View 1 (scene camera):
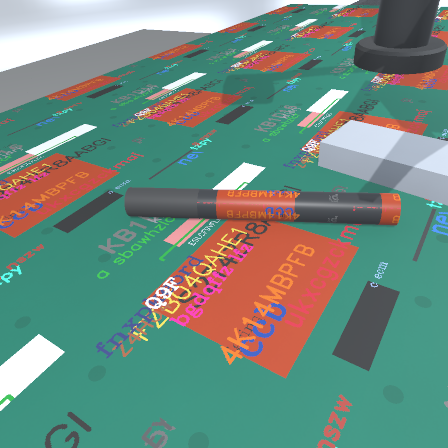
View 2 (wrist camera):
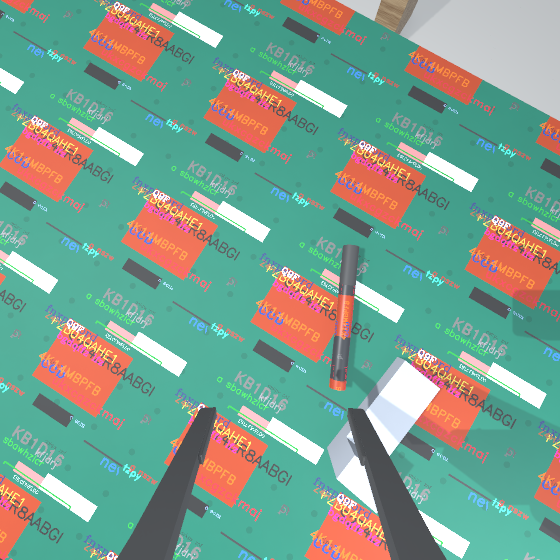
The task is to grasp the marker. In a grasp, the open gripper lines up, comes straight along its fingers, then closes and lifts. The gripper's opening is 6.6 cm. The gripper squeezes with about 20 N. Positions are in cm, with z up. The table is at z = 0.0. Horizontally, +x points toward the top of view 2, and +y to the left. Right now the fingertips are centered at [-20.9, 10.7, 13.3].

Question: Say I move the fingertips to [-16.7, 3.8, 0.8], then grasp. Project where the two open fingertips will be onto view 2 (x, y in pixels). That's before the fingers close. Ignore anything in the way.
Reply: [318, 315] and [384, 315]

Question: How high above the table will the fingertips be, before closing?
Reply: 0.8 cm

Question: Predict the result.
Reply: It's held firmly, and lifts cleanly.
